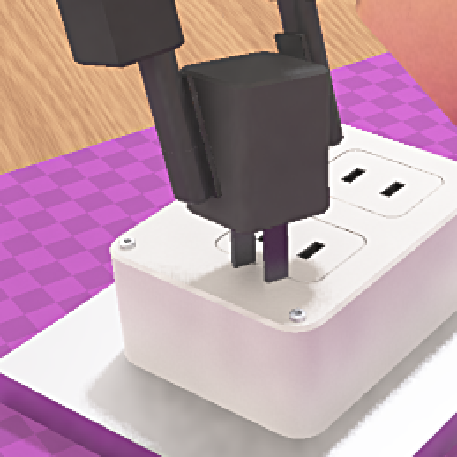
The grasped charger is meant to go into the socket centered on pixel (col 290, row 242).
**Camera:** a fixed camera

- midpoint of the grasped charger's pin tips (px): [260, 272]
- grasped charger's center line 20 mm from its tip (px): [257, 192]
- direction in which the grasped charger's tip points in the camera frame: [0.00, 0.90, 0.44]
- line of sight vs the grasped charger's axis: 68°
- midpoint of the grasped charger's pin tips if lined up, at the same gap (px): [290, 237]
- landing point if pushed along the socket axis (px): [260, 278]

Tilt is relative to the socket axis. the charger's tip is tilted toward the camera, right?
yes

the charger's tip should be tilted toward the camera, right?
no

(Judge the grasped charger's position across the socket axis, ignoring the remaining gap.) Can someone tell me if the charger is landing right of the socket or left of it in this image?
It's landing left of it.

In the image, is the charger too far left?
Yes

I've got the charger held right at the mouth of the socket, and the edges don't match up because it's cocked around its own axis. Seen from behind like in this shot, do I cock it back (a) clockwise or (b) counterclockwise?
b

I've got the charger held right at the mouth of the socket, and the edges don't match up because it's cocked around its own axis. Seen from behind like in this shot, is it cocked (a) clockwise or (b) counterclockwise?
a

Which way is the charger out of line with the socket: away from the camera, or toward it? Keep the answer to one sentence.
It is out of line toward the camera.

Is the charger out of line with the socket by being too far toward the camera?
Yes

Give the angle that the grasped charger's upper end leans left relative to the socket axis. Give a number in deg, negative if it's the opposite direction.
-1

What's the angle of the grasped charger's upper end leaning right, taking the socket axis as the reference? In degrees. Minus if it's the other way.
1
